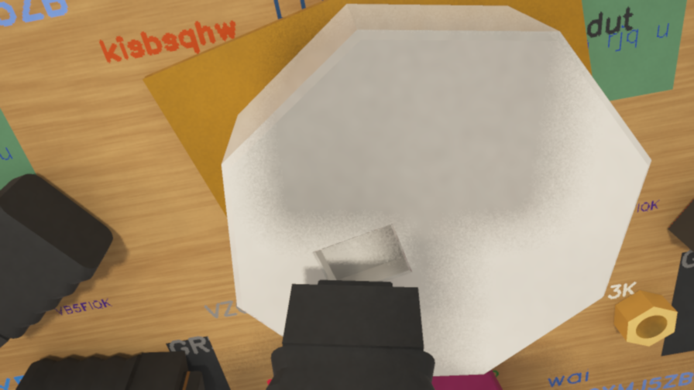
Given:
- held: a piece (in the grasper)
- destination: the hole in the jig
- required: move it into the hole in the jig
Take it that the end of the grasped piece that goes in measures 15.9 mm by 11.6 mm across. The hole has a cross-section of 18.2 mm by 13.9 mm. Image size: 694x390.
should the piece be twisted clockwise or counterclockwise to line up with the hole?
counterclockwise

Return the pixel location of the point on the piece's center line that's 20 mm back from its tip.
(352, 378)

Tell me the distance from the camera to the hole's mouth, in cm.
11.8 cm

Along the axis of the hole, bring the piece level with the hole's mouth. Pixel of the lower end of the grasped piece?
(352, 276)

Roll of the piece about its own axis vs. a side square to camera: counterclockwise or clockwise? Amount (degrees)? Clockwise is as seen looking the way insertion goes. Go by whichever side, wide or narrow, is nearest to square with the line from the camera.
Counterclockwise, 1°

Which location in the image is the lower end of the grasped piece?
(355, 297)

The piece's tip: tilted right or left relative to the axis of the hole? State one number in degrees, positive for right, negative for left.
7

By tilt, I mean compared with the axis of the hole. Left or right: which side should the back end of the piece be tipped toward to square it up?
Right

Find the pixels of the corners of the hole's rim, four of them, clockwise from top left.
(315, 253), (390, 226), (409, 271), (337, 296)

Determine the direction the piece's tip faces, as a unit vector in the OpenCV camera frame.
[0.04, -0.61, 0.79]

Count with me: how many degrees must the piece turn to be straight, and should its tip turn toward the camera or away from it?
7 degrees, away from the camera.

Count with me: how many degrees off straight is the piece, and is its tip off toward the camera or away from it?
7 degrees, toward the camera.

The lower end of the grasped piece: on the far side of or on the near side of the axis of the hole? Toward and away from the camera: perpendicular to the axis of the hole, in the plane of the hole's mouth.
Far side

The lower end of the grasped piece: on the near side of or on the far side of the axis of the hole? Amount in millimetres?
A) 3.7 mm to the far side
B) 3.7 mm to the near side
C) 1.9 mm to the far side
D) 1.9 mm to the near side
A

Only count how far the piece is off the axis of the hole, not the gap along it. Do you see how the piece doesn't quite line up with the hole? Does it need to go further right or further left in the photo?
It needs to go further right.

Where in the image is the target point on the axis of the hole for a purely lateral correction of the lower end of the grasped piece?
(366, 283)

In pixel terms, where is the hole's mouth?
(363, 262)
